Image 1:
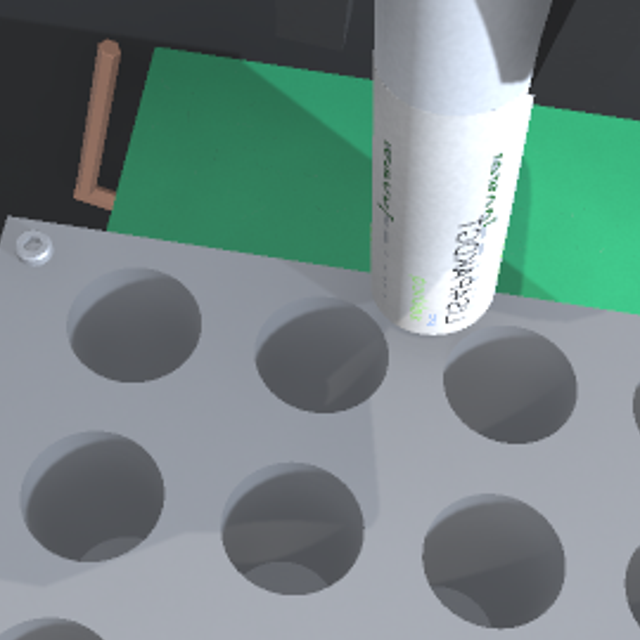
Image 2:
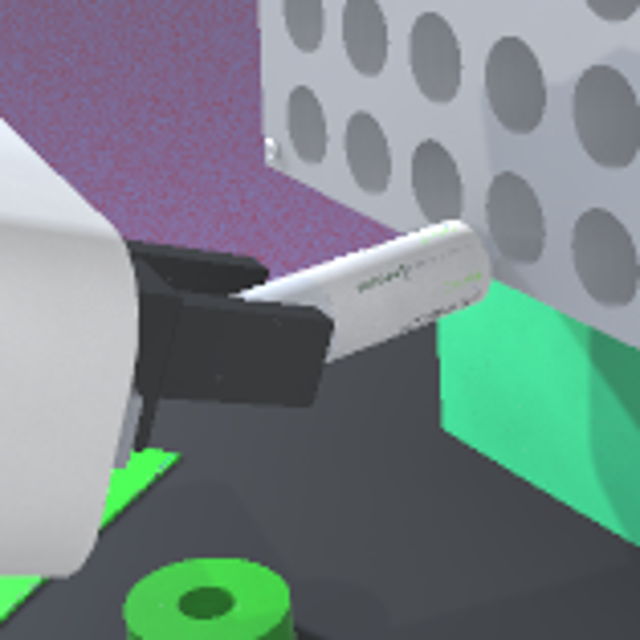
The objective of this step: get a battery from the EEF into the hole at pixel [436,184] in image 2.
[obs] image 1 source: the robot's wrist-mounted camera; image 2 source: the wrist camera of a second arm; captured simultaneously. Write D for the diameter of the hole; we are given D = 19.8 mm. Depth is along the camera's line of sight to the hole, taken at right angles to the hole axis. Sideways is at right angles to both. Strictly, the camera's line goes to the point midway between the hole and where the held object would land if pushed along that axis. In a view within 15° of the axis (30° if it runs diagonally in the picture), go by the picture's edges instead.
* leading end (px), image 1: (432, 284)
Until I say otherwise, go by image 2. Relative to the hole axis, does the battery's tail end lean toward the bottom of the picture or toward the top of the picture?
down
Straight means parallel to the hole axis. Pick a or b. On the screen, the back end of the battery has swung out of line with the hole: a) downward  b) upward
a
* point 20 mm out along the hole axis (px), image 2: (358, 203)
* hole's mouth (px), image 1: (510, 383)
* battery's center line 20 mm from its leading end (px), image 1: (442, 188)
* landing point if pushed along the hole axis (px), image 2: (473, 258)
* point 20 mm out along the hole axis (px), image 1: (549, 304)
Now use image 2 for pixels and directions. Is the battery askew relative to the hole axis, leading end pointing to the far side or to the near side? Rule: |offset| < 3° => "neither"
far side
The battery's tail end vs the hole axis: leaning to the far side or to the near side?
near side
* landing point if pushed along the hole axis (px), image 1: (429, 295)
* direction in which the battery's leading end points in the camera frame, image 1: [0.07, 0.36, 0.93]
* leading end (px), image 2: (463, 261)
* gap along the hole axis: 3 mm
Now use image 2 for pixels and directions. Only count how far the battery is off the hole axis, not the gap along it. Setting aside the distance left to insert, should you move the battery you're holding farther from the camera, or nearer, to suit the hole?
Farther
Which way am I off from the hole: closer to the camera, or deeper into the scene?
Closer to the camera.
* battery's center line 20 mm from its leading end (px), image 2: (391, 288)
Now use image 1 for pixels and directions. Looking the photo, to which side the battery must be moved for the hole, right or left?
Right
